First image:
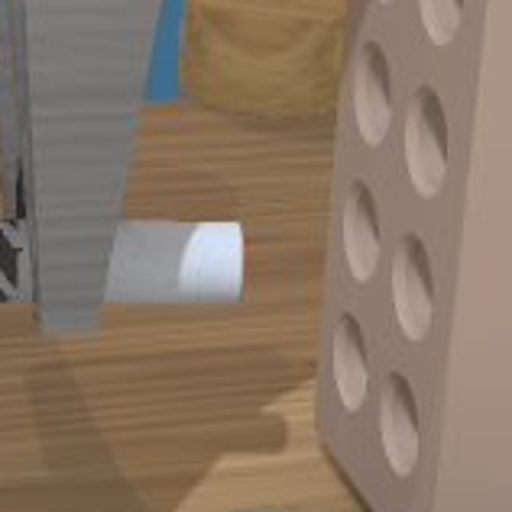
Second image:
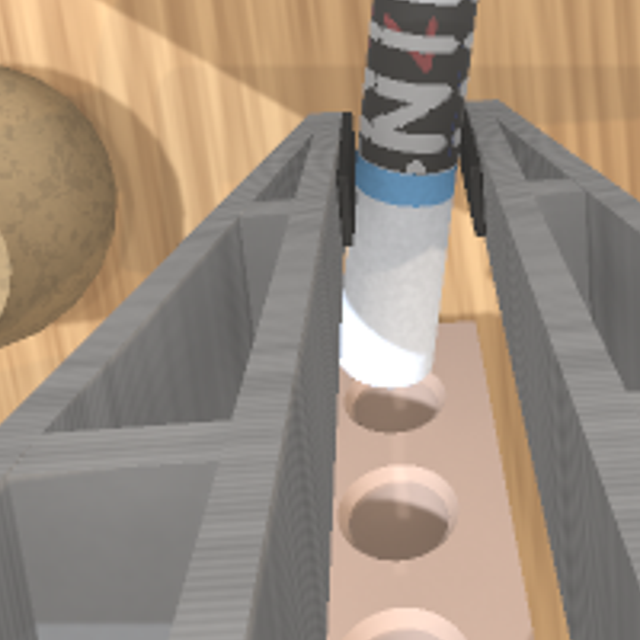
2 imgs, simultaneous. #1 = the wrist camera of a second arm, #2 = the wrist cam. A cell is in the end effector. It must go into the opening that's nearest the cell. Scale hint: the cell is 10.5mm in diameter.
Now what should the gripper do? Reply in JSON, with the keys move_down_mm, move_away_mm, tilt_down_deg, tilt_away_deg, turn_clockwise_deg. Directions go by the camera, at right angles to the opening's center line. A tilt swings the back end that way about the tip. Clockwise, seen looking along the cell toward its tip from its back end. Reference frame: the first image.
{"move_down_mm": -3.1, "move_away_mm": -1.2, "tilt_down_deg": 4, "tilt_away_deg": -10, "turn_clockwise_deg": 0}
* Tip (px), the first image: (240, 263)
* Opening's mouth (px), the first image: (360, 231)
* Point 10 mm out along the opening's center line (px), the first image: (286, 235)
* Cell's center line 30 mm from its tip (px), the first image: (2, 260)
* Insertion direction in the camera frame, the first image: [0.97, -0.07, 0.24]
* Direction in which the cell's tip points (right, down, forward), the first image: [1.00, 0.01, 0.07]
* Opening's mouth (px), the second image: (398, 509)
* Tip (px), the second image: (384, 359)
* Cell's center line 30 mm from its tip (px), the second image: (413, 98)
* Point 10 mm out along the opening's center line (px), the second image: (390, 428)
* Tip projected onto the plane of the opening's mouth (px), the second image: (396, 486)
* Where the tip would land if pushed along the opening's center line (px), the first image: (359, 255)

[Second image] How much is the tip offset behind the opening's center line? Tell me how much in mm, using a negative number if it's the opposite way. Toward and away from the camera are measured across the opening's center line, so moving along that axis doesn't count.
3

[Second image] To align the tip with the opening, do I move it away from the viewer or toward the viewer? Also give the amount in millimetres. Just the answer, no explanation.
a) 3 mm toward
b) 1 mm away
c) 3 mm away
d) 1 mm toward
a
